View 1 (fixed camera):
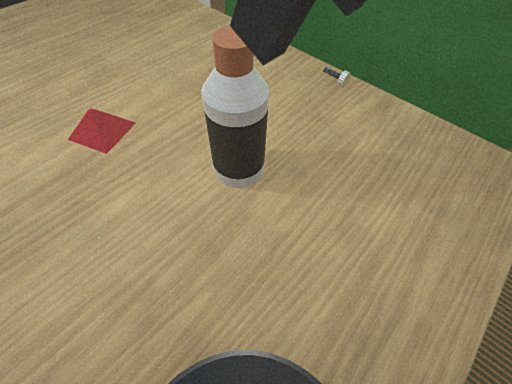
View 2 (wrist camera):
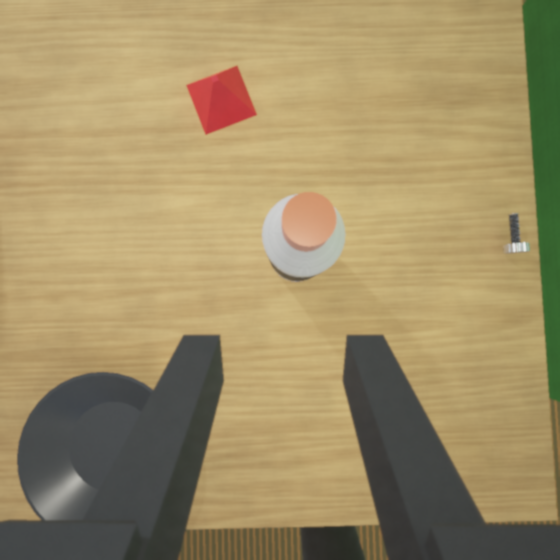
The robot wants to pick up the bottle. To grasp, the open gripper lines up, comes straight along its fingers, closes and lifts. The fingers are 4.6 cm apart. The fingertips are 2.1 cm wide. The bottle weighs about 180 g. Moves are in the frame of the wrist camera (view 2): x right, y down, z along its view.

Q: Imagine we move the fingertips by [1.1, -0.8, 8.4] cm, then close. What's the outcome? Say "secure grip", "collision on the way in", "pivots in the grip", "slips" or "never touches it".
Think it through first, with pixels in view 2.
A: Open fingertips: [262, 312] and [334, 312]
Their height above the table: 9.3 cm
Way in: clear.
Between the pads: nothing. They close 2.3 cm to the side of it.
Answer: never touches it
